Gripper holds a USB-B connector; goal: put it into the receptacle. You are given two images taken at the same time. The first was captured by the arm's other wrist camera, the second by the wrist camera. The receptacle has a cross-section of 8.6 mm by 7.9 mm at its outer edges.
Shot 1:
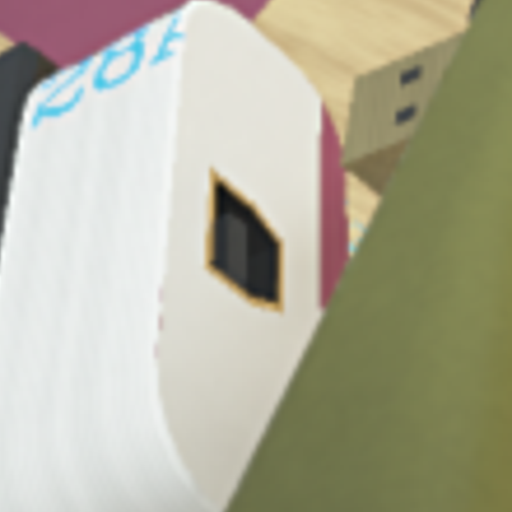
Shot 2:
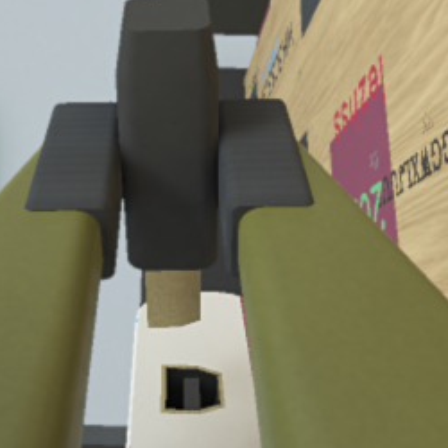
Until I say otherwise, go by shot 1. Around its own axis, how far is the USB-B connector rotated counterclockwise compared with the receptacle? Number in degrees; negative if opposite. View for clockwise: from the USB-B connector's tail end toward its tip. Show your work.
Across its tip, its midline runs from (344, 121) to (407, 174)
Matched to the receptacle, that would run from (344, 121) to (407, 174)
So it's rolled about 0°
Final answer: 0
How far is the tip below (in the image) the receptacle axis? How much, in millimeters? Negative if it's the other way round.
-2.2
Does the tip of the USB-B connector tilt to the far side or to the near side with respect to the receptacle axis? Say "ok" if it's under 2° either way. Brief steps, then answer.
Tip at (376, 148)
10 mm back along its center line: (488, 102)
If it were straight, that would be at (492, 89)
The difference has a component of 7.8 px to the near side
At about 4.93 px/mm, that's 7.8 / 4.93 = 1.6 mm
Its tail end leans asin(1.6 / 10) = 9° that way, so its tip points to the far side
Final answer: far side
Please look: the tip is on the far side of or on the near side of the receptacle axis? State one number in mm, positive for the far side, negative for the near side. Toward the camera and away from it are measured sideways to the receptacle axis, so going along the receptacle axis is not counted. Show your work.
Shot 1: tip at (376, 148), receptacle at (245, 247)
Shot 2: tip at (174, 306), receptacle at (192, 388)
Let g be the gap along the axis, d the offset away from shot 1's camera, and s the offset downward in shot 1
s ≈ -2.2 mm
In shot 1 it looks 11.3 mm out along the axis: 0.88 g + 0.48 d = 11.3
In shot 2 it looks -3.1 mm across the axis (right is positive): 0.62 d + 0.78 s = -3.1
Solving: g = 14.1 mm, d = -2.2 mm
Final answer: -2.2
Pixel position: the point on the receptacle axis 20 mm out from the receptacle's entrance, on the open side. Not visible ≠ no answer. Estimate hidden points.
(468, 136)
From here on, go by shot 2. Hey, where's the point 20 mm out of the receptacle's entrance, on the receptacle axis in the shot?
(197, 270)
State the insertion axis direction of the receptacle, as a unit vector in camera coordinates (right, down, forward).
[-0.03, 0.95, 0.30]
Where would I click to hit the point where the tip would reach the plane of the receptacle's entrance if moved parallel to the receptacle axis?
(171, 388)
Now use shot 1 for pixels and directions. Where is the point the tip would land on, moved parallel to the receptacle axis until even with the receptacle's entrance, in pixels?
(219, 227)
